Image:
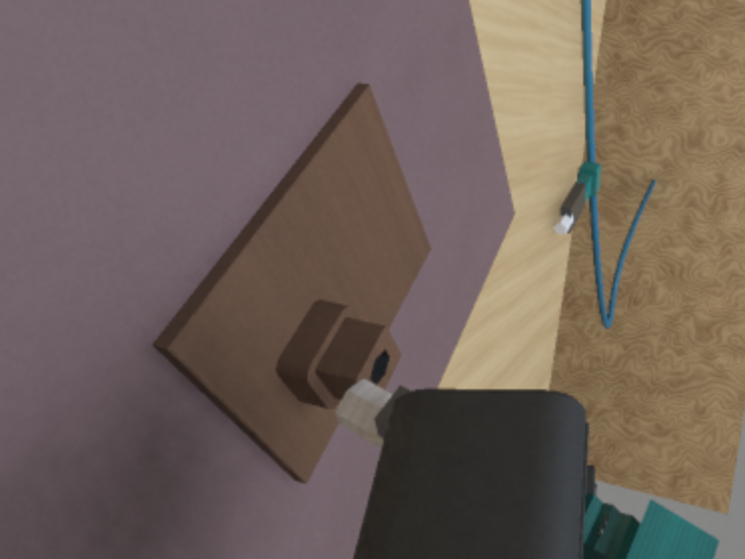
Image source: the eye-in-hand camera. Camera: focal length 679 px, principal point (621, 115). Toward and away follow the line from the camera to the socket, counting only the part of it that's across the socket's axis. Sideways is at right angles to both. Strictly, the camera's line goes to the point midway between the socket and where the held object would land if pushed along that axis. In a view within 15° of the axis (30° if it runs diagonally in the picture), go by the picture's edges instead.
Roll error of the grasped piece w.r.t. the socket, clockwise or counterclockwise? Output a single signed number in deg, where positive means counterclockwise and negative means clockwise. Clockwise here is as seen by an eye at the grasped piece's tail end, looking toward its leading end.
-6

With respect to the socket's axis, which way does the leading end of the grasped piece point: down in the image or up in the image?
Up

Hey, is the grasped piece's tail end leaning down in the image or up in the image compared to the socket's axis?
Down

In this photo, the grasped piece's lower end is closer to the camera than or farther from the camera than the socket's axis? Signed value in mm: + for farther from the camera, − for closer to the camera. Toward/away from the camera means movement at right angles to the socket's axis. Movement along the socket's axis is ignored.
-29.1

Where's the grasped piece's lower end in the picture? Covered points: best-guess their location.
(350, 400)

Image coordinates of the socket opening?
(380, 367)

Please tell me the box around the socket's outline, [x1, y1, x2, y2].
[370, 349, 389, 385]

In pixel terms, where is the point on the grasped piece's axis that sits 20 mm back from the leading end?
(470, 468)

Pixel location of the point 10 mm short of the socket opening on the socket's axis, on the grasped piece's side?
(429, 379)

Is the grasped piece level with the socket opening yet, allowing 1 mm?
No

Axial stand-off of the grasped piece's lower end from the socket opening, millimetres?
11.1 mm

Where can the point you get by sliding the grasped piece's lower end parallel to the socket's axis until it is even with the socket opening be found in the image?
(282, 383)

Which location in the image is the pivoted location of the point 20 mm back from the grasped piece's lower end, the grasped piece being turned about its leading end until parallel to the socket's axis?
(482, 434)
